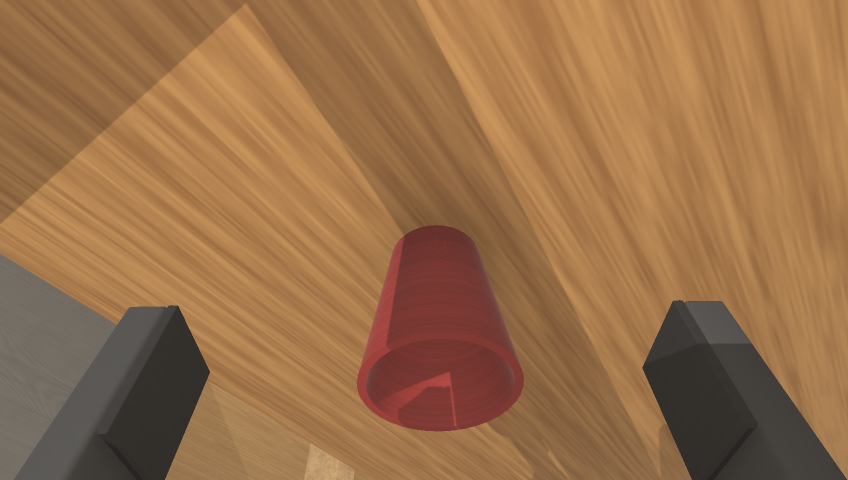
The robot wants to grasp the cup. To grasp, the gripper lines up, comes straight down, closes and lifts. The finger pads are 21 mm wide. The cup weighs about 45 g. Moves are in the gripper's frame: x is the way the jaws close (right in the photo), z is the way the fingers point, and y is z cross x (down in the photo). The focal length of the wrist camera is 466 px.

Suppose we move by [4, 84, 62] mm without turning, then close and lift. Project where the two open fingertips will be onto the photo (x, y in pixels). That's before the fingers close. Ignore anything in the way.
[321, 353] and [548, 351]

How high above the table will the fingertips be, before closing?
58 mm

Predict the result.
It's held firmly, and lifts cleanly.
